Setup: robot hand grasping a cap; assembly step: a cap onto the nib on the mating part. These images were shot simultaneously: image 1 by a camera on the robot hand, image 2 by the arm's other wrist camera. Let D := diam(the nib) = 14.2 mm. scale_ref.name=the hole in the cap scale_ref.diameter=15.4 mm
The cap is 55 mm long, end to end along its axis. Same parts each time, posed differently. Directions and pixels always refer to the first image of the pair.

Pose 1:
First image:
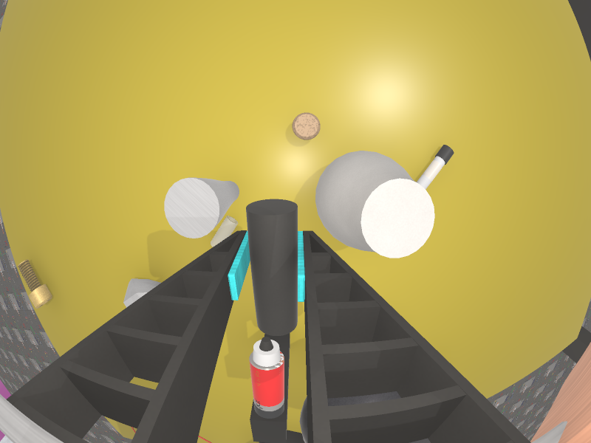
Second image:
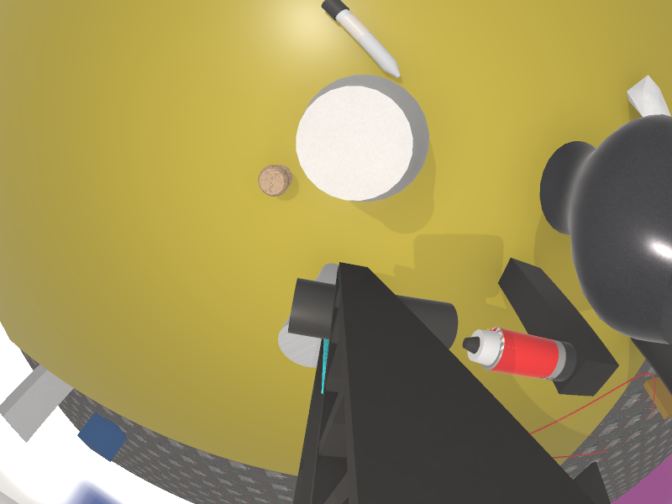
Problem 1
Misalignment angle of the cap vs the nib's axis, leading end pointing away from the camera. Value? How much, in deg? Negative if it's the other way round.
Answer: 9
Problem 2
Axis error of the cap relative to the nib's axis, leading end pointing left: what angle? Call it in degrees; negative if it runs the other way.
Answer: -2
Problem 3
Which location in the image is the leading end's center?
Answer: (277, 322)
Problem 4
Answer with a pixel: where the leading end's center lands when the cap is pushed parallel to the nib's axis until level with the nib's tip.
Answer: (277, 341)
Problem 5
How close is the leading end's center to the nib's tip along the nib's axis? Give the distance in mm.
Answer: 11.7 mm

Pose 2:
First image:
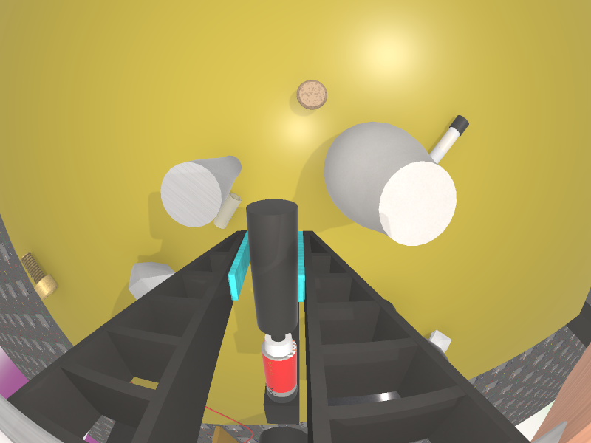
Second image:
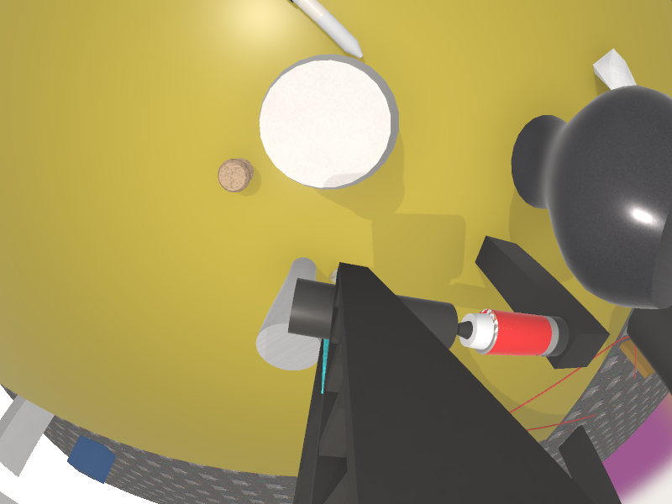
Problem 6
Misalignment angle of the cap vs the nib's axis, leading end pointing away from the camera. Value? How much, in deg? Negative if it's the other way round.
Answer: 0
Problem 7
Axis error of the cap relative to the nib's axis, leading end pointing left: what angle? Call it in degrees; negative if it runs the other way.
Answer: 0
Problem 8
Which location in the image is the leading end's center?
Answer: (277, 322)
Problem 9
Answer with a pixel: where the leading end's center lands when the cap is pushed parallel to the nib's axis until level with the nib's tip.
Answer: (277, 329)
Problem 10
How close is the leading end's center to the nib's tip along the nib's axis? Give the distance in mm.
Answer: 5.1 mm

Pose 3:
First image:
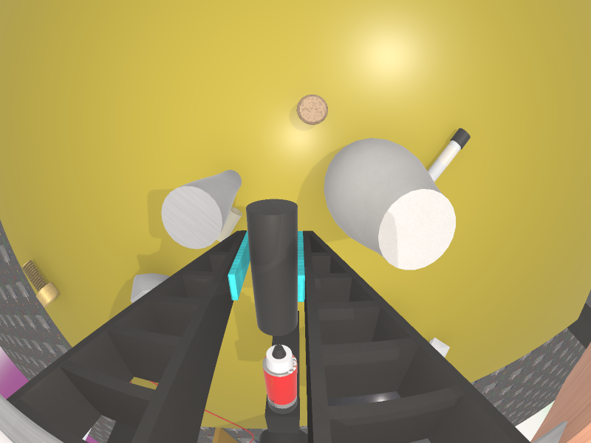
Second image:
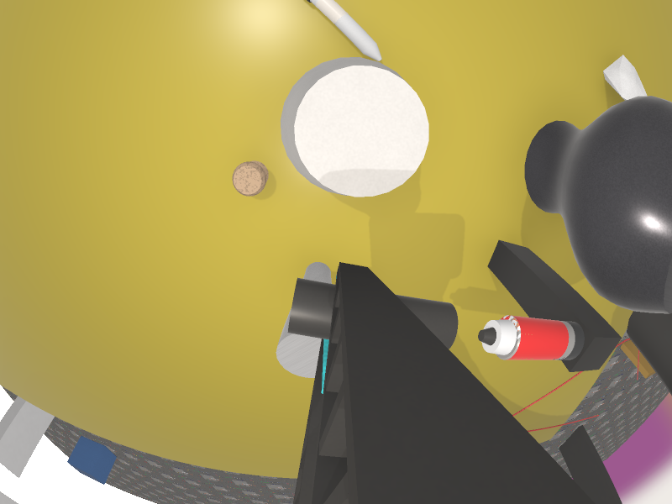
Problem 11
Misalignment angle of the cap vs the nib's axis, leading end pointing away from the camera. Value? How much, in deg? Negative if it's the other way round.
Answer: 0
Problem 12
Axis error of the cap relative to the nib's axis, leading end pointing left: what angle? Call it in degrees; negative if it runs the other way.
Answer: 0
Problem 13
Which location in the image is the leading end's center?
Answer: (277, 322)
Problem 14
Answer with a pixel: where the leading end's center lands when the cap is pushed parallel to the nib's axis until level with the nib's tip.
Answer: (278, 343)
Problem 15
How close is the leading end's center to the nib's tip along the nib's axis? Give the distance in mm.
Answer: 15.0 mm

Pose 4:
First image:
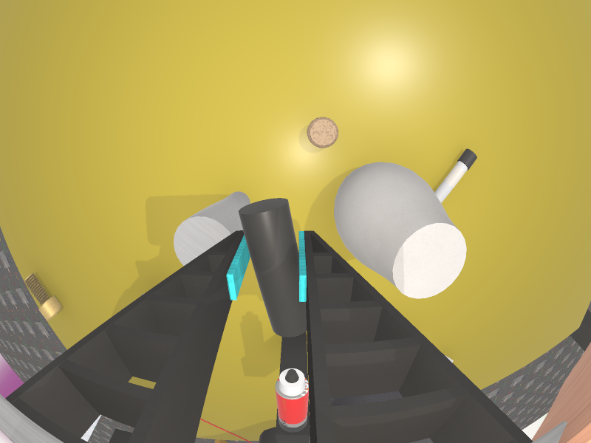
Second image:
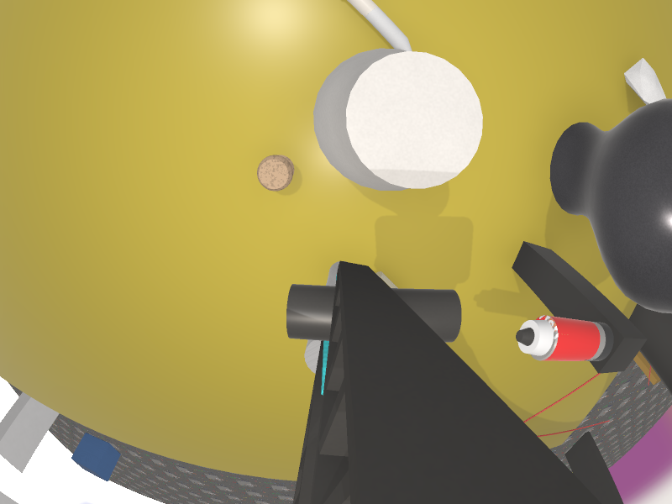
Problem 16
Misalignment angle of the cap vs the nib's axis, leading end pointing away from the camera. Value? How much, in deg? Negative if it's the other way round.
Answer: -1
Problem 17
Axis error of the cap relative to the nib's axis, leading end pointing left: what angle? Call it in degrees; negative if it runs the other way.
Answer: -10
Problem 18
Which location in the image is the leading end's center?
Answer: (292, 323)
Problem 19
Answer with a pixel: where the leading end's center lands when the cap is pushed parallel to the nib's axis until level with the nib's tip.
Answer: (292, 362)
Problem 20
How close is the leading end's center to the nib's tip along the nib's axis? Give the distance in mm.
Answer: 28.1 mm
